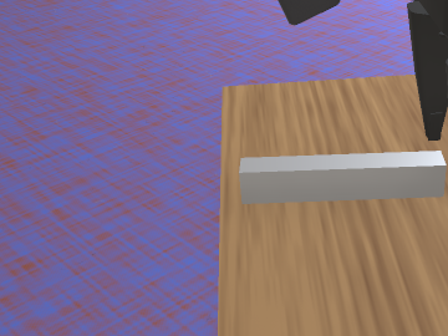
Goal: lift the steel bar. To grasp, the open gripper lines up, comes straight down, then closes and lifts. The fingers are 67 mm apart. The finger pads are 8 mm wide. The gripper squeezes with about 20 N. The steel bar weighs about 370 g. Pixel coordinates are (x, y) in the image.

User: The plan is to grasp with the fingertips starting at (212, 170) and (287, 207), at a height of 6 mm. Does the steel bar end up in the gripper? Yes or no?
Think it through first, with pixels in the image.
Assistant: Way in: clear.
The fingers overlap it by 15 mm from their tips.
They meet a corner or a slope.
That's too steep for friction to hold.
Answer: No
